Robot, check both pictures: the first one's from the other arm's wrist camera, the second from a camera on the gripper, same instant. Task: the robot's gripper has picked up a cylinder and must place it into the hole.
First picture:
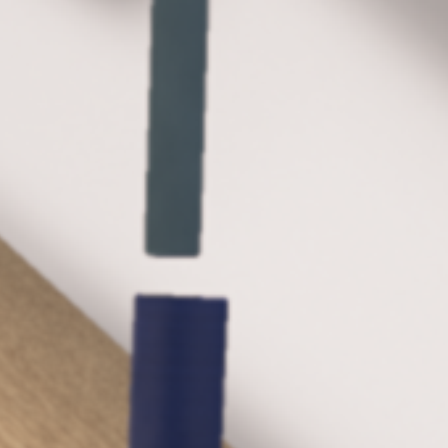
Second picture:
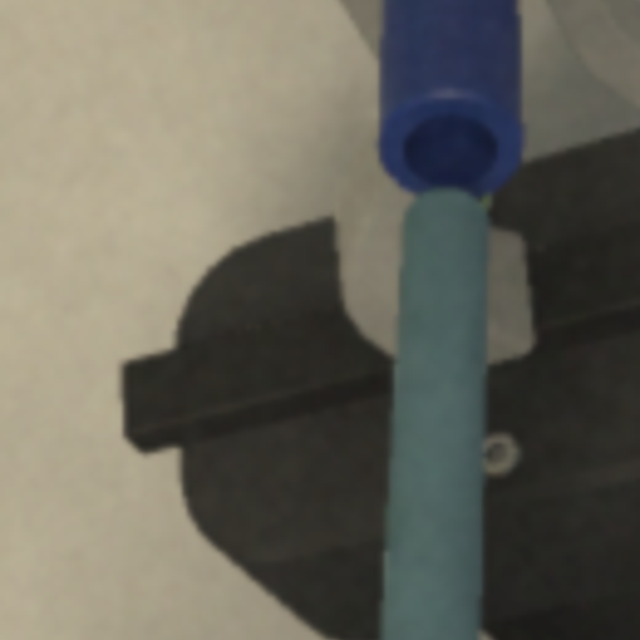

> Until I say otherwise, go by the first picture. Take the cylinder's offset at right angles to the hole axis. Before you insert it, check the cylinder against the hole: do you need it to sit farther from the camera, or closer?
Farther

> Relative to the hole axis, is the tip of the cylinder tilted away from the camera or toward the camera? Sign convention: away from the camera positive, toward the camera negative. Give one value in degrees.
-2.2

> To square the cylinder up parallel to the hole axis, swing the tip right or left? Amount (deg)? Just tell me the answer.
0.7° left
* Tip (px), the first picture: [172, 256]
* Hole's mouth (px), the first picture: [181, 295]
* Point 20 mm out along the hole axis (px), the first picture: [189, 119]
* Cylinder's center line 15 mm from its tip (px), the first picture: [176, 123]
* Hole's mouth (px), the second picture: [450, 151]
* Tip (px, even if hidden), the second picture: [446, 218]
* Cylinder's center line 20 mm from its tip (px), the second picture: [438, 417]
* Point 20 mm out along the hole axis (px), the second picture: [450, 351]
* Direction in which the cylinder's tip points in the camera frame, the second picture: [0.04, -0.85, 0.52]
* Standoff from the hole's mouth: 4.2 mm
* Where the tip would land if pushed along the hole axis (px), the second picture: [446, 178]
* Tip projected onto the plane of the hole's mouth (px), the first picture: [170, 294]
